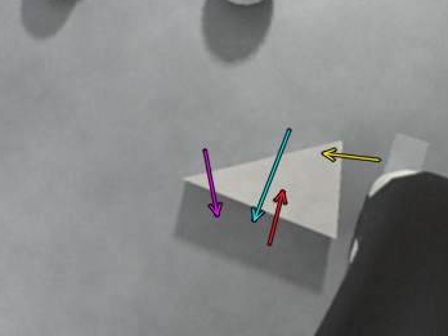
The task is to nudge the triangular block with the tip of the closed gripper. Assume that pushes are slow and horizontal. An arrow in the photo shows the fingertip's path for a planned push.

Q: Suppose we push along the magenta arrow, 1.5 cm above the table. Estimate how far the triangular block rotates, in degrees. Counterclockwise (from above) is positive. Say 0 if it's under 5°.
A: 34
